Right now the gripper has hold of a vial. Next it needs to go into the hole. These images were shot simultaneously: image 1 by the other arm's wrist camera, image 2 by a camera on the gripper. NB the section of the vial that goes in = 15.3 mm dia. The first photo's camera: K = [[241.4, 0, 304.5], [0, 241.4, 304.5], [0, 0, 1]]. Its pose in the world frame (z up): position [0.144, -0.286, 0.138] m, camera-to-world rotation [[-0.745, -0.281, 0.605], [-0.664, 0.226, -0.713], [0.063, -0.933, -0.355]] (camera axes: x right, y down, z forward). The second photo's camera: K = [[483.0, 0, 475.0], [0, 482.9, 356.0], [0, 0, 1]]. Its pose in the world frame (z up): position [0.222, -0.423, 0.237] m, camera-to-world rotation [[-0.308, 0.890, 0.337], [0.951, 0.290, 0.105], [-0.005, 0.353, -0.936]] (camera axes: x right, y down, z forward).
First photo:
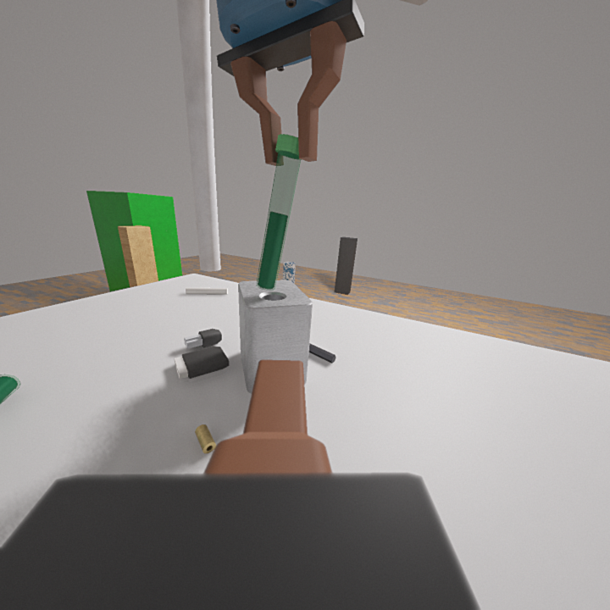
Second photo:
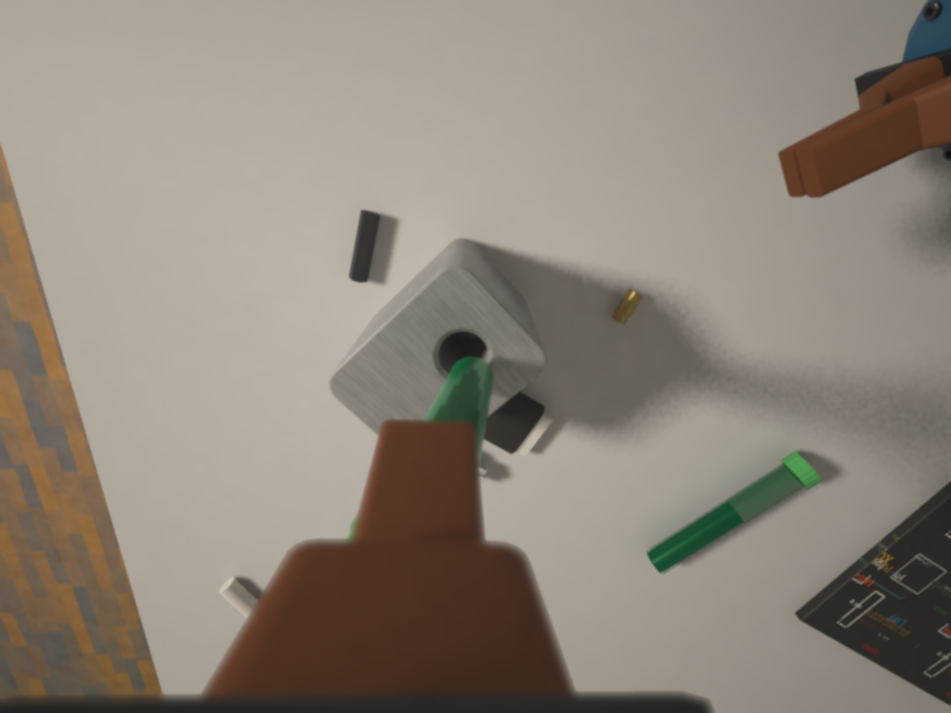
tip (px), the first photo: (265, 287)
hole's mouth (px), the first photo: (273, 295)
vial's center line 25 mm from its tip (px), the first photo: (271, 256)
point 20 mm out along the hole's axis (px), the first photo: (273, 271)
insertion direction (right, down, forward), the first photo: [-0.06, 0.93, 0.35]
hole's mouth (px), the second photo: (463, 357)
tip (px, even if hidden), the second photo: (472, 377)
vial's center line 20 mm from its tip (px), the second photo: (466, 393)
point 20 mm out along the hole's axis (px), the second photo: (461, 379)
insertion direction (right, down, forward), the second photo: [0.00, -0.35, 0.94]
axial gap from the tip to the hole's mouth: 6.9 mm
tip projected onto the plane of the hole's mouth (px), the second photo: (472, 369)
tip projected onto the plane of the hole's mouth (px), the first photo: (265, 295)
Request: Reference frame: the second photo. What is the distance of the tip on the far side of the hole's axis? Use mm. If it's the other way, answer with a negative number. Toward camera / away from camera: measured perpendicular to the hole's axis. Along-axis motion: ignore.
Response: 4.8
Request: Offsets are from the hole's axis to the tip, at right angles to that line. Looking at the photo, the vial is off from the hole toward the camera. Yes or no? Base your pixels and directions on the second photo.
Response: No
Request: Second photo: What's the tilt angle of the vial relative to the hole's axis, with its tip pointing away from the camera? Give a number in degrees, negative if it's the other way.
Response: 8
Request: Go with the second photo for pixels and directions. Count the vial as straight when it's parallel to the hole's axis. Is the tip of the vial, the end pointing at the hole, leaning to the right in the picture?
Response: Yes
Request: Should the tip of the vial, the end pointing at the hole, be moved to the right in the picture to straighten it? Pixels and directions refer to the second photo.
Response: No
